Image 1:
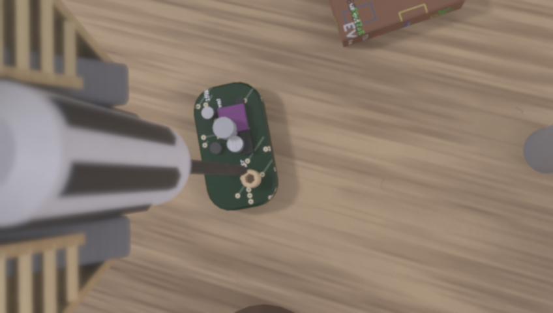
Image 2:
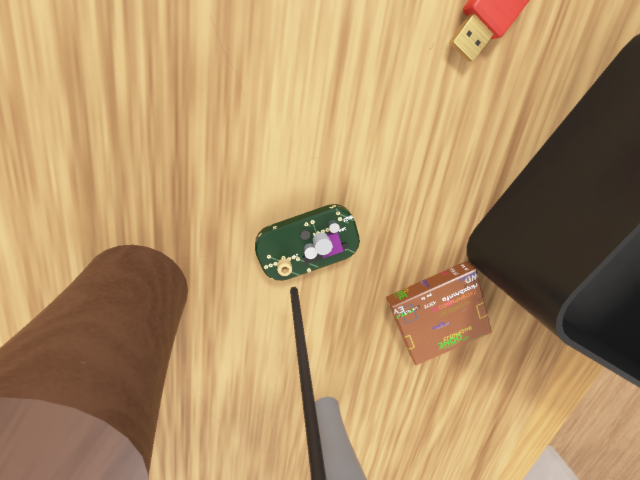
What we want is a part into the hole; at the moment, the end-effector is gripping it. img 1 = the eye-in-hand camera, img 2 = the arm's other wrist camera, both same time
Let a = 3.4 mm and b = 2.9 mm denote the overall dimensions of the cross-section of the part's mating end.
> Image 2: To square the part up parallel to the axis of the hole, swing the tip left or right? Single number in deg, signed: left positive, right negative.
+1

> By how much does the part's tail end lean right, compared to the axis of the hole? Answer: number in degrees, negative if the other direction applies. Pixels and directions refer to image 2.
-1

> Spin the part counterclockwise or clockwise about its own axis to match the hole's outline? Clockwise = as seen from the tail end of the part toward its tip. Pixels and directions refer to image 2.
Counterclockwise

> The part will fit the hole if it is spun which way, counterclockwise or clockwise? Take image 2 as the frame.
counterclockwise

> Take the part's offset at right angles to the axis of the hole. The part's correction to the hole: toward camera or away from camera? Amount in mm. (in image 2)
Toward camera, 1 mm.

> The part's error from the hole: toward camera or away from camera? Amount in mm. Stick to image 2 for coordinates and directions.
Away from camera, 1 mm.
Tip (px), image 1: (243, 170)
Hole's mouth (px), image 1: (249, 178)
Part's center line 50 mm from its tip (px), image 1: (202, 167)
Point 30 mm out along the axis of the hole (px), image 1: (231, 176)
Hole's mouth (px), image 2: (285, 270)
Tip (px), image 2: (293, 289)
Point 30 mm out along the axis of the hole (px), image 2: (290, 307)
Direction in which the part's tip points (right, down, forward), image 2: [-0.12, -0.41, 0.90]
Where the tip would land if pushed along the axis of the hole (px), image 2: (290, 271)
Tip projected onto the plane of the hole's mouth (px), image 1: (252, 172)
